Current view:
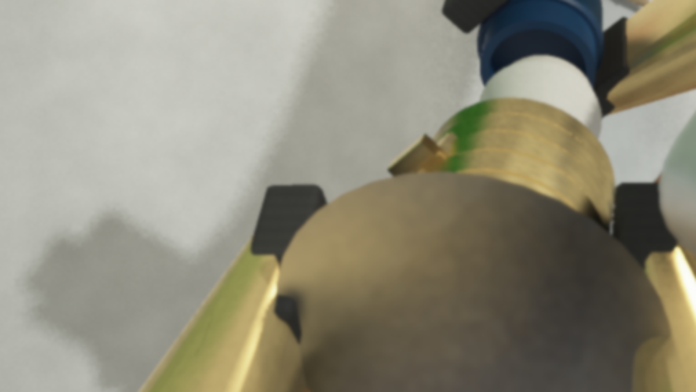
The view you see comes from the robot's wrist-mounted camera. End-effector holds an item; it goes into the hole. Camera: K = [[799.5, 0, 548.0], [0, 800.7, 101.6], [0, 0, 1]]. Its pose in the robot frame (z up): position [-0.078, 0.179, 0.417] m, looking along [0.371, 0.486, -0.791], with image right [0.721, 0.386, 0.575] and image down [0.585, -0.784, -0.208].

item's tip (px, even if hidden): [544, 100]
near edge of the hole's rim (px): [541, 29]
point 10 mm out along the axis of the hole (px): [534, 103]
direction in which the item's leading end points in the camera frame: [0.14, -0.45, 0.88]
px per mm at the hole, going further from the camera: 4.6
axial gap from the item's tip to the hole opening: 9.5 mm
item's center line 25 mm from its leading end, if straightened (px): [536, 197]
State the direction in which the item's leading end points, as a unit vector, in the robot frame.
[0.16, 0.84, -0.52]
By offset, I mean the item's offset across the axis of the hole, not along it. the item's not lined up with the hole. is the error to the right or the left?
to the right
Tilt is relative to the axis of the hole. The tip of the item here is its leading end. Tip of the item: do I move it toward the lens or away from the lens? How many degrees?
Toward the lens, 7°
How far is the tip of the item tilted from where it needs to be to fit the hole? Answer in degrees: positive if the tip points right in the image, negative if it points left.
+6°
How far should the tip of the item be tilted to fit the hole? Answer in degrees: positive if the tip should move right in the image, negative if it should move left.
-6°
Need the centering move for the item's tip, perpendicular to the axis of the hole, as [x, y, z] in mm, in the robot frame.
[-1.1, -0.8, -1.3]
